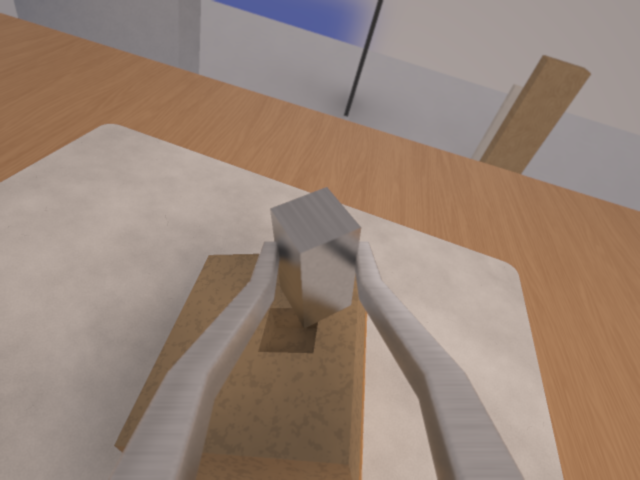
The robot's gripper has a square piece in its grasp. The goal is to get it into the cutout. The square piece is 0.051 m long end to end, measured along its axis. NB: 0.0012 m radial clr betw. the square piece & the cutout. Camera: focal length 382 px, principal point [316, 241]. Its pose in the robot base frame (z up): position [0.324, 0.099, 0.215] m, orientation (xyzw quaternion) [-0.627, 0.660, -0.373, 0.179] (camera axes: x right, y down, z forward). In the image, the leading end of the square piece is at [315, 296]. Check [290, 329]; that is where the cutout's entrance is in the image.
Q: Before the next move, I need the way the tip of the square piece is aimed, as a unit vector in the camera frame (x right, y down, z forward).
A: [0.00, 0.64, 0.77]
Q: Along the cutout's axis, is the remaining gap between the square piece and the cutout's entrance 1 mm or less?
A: No
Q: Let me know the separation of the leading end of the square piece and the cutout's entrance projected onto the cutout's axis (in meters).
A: 0.017
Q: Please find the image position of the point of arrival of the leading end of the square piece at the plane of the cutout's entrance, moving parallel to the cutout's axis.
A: [320, 320]
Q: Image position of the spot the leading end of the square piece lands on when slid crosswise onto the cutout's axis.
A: [283, 305]
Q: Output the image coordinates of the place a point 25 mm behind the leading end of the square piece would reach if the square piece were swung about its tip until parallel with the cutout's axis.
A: [306, 255]
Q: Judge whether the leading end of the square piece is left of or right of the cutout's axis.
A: Right
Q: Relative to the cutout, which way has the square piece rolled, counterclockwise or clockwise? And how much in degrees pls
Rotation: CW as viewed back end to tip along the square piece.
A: 36° counterclockwise
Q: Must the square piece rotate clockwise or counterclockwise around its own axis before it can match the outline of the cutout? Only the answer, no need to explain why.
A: Clockwise
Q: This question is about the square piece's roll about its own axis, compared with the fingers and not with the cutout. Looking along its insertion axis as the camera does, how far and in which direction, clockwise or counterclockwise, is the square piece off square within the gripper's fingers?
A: It's 29° counterclockwise off square in the fingers.
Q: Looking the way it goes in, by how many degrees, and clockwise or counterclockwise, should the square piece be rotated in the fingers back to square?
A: It should be rotated 29° clockwise back to square.
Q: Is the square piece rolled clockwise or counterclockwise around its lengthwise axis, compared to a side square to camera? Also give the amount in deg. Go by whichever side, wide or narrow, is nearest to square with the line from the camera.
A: 29° counterclockwise
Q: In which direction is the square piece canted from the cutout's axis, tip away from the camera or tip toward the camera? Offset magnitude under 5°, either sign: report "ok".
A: Away
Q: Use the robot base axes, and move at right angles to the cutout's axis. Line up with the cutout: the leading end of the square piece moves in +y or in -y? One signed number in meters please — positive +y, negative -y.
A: 0.014
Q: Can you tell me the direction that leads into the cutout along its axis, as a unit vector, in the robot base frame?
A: [-0.10, -0.36, -0.93]
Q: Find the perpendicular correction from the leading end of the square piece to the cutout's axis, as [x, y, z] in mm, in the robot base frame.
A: [-1.7, 13.8, -5.2]
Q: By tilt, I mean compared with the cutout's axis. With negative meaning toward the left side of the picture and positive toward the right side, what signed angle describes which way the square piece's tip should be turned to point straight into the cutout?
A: +6°
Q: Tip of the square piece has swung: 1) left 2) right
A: 1
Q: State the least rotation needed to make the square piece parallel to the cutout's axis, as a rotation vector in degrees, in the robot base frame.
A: [-7, 11, -3]
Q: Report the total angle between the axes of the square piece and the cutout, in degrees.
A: 13
